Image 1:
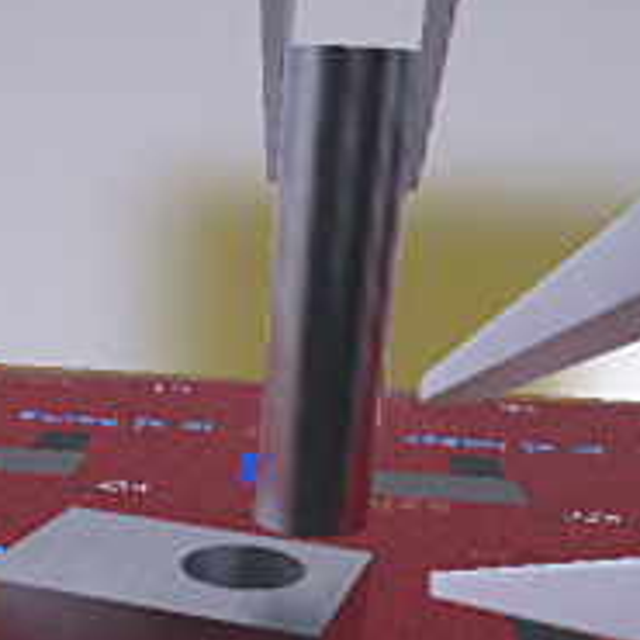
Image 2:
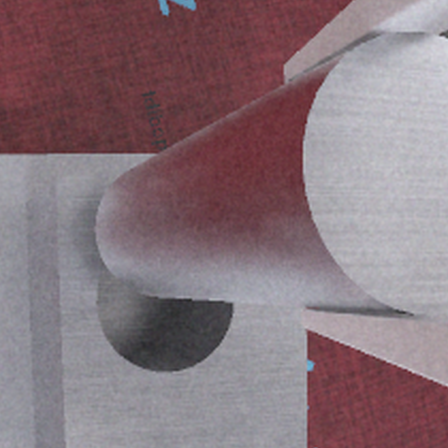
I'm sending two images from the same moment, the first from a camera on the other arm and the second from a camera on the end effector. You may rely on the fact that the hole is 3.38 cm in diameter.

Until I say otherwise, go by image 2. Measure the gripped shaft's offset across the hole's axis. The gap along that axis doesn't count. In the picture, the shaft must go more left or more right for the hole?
More right
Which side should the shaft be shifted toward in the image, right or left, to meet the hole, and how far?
Right, 5.0 mm
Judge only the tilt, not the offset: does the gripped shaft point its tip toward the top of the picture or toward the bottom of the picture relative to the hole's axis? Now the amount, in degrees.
0.0 deg
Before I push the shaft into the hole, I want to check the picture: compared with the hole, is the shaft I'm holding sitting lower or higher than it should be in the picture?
higher
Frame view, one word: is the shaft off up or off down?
up
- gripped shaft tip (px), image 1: (310, 519)
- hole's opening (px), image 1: (243, 566)
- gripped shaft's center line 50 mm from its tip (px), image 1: (328, 320)
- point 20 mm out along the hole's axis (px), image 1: (248, 494)
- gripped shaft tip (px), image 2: (162, 229)
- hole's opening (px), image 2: (166, 301)
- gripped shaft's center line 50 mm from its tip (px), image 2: (241, 211)
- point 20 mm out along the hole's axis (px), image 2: (191, 303)
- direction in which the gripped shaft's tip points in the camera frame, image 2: [-0.21, -0.06, 0.98]
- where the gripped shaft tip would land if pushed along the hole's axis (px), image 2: (146, 232)
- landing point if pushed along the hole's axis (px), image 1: (306, 570)
